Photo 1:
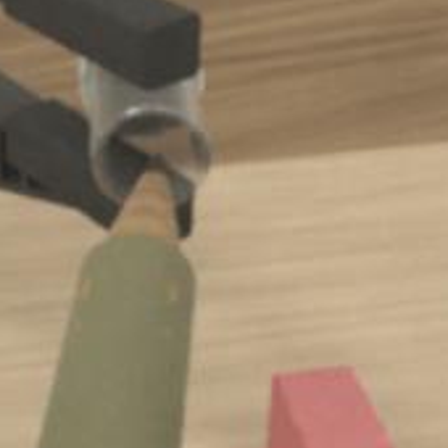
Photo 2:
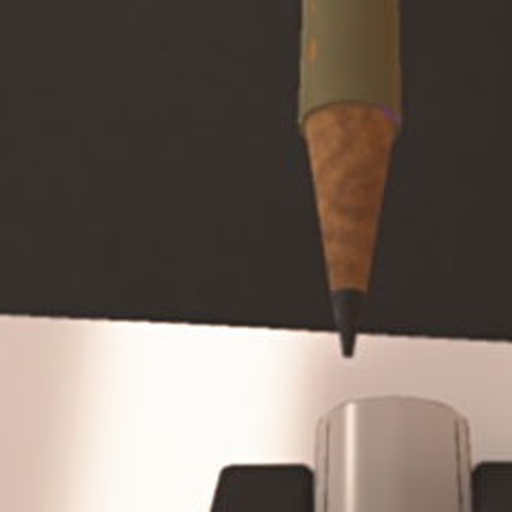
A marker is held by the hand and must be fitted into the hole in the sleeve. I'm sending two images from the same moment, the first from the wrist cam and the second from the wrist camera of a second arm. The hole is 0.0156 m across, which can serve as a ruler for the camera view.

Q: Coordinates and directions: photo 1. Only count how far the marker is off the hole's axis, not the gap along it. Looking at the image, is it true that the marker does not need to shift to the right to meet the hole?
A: Yes

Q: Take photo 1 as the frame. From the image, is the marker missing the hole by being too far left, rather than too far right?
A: No

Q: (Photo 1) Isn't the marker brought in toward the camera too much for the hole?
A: Yes

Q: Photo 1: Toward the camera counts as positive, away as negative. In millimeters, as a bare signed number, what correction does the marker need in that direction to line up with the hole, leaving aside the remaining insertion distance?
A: -5.3

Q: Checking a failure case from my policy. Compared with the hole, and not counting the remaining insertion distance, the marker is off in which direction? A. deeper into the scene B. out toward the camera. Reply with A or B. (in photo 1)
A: B

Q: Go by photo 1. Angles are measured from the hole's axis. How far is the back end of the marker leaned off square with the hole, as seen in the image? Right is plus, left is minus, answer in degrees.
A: -8°

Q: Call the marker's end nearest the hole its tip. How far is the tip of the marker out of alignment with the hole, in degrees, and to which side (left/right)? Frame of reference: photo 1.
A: 8 degrees, right

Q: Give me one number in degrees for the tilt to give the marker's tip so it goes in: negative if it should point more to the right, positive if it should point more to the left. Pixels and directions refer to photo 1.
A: +8°
